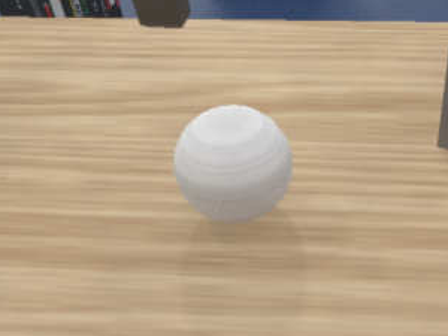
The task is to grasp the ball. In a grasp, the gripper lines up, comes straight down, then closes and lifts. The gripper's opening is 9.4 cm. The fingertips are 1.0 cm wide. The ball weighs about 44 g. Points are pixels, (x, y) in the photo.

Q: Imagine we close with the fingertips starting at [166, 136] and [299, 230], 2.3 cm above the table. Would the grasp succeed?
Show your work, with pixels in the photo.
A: Way in: clear.
The fingers overlap it by 2.9 cm from their tips.
Width at the pads: 5.1 cm
Once gripped, the pads press on it head-on.
Weight: about 44 g
Center of mass: [234, 164], 0.7 cm horizontally from the middle of where it's gripped
The pads can hold that.
Answer: Yes.
